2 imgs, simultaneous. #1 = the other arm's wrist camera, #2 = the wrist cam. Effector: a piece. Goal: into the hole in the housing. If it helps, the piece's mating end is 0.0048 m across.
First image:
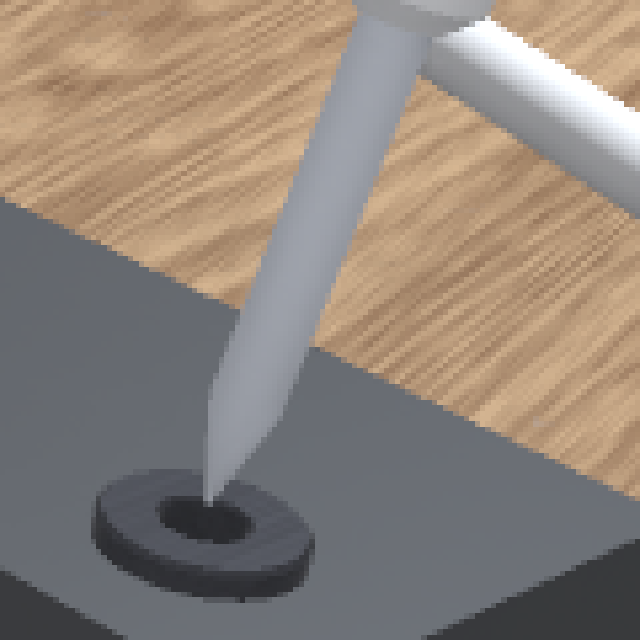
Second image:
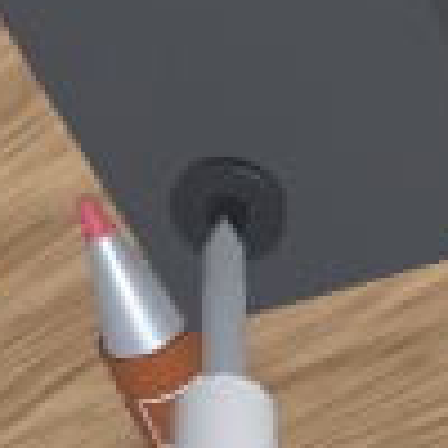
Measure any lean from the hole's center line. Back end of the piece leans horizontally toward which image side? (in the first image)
Right

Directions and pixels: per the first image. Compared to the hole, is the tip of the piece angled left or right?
Left.

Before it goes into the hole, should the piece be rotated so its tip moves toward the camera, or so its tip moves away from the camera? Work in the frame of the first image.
It should be rotated so its tip moves away from the camera.

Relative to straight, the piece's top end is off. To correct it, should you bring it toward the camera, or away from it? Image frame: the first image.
toward
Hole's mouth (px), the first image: (204, 518)
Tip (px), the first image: (206, 501)
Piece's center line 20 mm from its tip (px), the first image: (316, 225)
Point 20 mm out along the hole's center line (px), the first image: (259, 244)
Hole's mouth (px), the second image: (226, 216)
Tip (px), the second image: (224, 220)
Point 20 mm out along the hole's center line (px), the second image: (186, 316)
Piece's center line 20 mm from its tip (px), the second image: (224, 317)
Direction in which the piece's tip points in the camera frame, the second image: [0.00, -0.63, 0.77]
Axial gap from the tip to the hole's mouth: 1 mm
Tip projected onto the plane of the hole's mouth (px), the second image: (226, 215)
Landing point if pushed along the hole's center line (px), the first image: (203, 516)
